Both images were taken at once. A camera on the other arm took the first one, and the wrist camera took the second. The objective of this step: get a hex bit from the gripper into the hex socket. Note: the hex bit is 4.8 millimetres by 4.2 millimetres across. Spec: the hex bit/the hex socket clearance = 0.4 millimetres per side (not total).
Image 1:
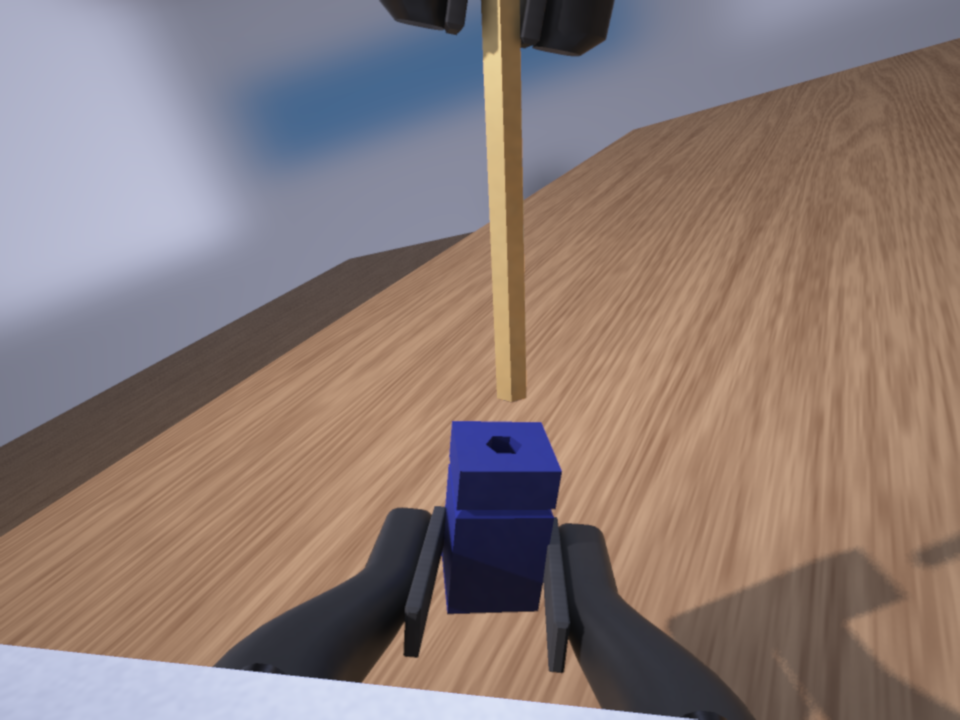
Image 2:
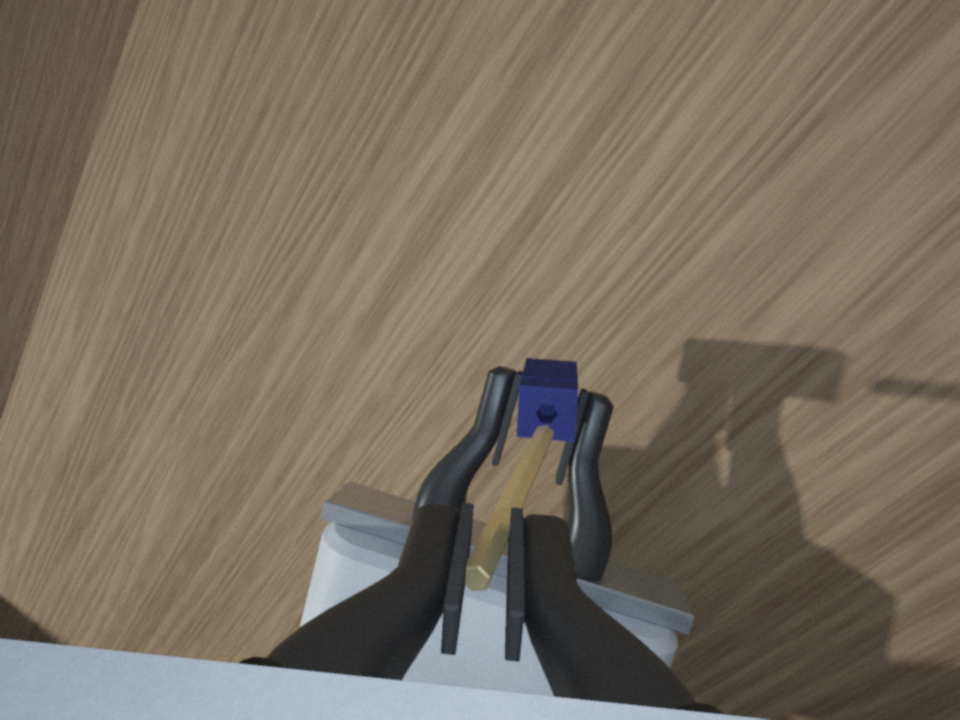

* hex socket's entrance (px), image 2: [546, 413]
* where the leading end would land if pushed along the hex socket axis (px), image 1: [505, 450]
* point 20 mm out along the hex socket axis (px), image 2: [543, 444]
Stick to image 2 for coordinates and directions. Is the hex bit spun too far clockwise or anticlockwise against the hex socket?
anticlockwise
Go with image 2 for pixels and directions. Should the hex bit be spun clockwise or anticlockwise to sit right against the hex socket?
clockwise
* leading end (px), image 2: [544, 433]
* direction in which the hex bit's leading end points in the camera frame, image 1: [0.05, 0.90, 0.43]
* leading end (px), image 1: [512, 395]
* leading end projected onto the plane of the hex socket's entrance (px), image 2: [546, 419]
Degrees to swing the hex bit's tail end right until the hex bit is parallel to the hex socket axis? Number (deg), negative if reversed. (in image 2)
8
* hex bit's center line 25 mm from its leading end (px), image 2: [523, 478]
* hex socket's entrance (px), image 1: [504, 444]
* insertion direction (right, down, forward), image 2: [0.14, -0.26, 0.96]
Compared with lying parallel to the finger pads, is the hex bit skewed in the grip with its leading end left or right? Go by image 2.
right
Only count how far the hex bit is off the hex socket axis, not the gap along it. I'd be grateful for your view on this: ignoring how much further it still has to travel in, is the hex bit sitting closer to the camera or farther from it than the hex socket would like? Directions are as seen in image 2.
farther
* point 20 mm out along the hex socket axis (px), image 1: [518, 322]
